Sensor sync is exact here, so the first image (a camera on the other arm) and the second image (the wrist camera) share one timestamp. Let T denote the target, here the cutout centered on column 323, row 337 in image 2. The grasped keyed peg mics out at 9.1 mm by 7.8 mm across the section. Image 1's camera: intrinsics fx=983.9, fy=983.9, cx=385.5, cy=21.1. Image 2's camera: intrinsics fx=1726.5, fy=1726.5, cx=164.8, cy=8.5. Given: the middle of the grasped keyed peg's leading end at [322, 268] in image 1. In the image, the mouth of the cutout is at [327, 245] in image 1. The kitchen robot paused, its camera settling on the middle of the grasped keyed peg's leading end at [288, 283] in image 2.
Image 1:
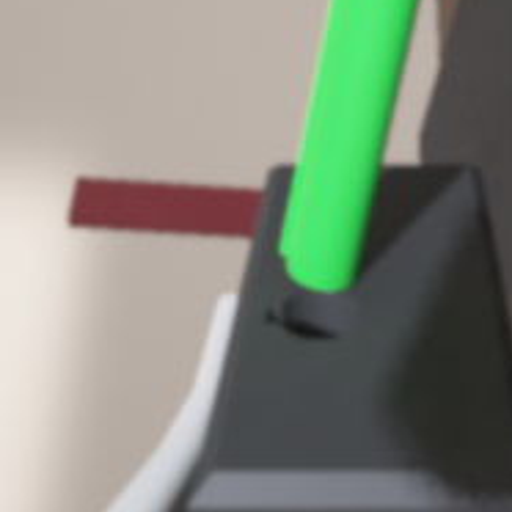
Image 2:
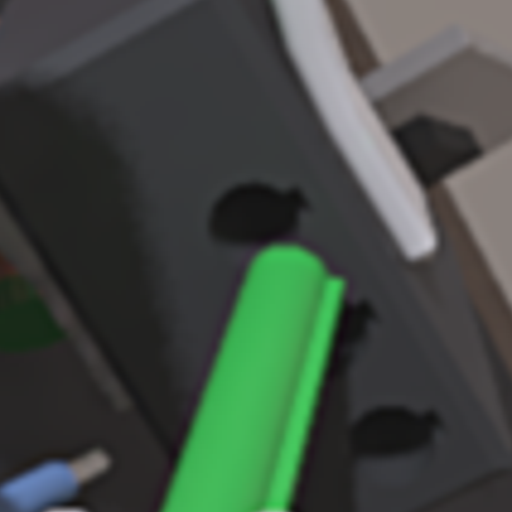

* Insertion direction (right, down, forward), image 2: [0.05, -0.25, 0.97]
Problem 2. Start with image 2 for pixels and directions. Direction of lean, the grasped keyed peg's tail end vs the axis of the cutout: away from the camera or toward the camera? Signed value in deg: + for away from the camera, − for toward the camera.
6
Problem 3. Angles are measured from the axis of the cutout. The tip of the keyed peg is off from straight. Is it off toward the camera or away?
toward
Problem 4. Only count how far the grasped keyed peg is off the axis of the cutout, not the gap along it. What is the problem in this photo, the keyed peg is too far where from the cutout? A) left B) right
A
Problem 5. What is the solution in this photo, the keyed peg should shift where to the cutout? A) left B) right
B
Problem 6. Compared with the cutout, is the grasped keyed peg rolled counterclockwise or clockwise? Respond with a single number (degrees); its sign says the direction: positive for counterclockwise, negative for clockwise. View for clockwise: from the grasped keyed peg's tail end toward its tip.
-31
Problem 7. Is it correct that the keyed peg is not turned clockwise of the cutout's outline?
No
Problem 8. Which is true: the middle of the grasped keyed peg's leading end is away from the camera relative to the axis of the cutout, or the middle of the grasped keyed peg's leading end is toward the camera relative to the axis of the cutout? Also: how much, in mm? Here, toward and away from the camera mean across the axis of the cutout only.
Toward, 6.4 mm
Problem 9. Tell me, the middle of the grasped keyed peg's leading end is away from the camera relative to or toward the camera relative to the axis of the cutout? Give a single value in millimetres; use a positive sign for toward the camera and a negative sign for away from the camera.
6.4
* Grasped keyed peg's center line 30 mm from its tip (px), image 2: [230, 470]
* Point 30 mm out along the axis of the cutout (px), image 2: [338, 498]
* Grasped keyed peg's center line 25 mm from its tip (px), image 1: [367, 64]
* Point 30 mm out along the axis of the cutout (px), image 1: [321, 5]
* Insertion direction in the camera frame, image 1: [0.00, 0.94, 0.33]
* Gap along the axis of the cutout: 1.4 mm
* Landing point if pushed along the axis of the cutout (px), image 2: [288, 278]
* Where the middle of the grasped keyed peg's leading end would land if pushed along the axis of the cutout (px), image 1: [322, 279]
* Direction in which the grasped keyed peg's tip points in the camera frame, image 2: [0.22, -0.35, 0.91]
